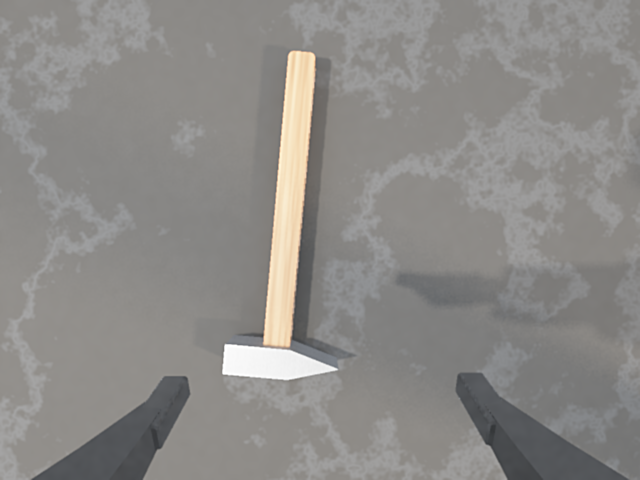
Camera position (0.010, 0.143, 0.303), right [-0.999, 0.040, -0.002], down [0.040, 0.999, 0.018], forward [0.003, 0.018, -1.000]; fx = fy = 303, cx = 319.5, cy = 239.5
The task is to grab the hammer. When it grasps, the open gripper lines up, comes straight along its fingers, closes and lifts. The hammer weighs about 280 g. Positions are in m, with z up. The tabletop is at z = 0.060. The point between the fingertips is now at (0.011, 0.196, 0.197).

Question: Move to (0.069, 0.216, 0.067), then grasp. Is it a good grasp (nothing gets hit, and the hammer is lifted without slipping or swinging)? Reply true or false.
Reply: true
